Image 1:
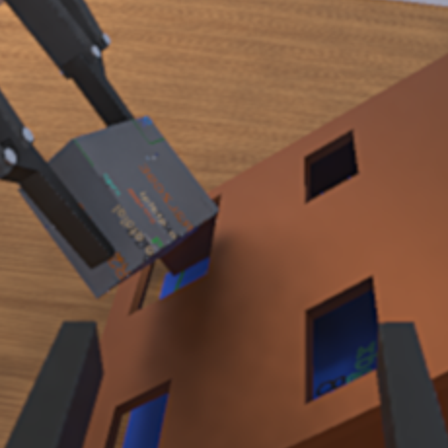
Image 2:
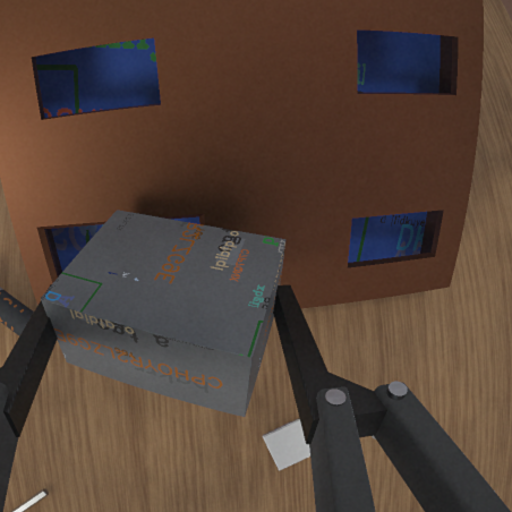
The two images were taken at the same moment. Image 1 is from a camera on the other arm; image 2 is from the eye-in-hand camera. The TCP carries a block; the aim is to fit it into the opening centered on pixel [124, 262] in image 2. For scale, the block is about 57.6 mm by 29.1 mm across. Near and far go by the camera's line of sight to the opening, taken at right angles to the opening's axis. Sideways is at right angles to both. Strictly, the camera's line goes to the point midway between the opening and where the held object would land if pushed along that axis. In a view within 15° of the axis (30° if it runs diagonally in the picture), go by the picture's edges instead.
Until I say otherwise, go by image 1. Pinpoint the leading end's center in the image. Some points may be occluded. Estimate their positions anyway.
(162, 252)

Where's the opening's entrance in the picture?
(177, 251)

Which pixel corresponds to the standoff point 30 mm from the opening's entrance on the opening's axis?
(131, 192)

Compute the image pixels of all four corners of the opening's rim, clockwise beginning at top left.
(156, 233), (217, 197), (203, 272), (132, 311)

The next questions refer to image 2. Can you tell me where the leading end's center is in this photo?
(197, 258)

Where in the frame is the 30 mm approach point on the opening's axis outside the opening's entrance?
(111, 310)

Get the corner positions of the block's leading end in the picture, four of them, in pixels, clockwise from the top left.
(117, 209), (286, 239), (277, 305), (127, 273)

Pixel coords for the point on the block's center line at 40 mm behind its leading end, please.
(150, 347)

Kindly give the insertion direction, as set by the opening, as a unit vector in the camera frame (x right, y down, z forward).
[-0.01, -0.41, 0.91]

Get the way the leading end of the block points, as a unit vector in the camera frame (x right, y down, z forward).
[0.32, -0.53, 0.78]

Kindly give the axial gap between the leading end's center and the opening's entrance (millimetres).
13.8 mm

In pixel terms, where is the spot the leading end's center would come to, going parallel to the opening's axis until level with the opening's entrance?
(197, 239)

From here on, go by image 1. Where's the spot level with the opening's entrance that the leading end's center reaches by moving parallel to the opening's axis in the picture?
(184, 281)

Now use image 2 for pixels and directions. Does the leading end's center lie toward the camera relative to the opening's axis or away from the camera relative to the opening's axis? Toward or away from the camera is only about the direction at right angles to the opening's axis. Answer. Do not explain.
toward

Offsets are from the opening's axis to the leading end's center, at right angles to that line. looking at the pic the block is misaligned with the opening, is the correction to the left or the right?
to the left

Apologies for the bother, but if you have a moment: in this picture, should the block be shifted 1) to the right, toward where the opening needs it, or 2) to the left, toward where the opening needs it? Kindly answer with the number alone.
2

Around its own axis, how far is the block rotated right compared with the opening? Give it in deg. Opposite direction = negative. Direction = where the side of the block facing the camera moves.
5

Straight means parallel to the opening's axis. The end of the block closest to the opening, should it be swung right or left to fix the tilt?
It should be swung left.

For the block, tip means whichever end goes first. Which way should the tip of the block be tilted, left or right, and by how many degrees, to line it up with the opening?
Left, 17 degrees

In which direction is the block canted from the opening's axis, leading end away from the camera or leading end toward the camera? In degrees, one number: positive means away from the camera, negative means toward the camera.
-13
